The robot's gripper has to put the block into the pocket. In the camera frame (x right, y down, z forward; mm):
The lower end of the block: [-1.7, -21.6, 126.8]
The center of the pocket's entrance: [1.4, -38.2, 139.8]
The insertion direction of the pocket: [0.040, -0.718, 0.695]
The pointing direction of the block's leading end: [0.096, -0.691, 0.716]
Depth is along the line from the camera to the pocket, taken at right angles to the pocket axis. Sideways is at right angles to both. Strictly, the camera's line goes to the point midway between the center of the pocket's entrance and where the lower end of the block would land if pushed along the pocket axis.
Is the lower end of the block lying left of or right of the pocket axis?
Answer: left
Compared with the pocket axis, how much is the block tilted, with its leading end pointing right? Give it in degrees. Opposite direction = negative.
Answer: 3
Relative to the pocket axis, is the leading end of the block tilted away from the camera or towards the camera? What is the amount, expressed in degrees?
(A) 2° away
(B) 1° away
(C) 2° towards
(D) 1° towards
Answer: A
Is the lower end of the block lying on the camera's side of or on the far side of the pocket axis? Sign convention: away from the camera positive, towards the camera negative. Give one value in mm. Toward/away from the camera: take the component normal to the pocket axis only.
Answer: 2.4
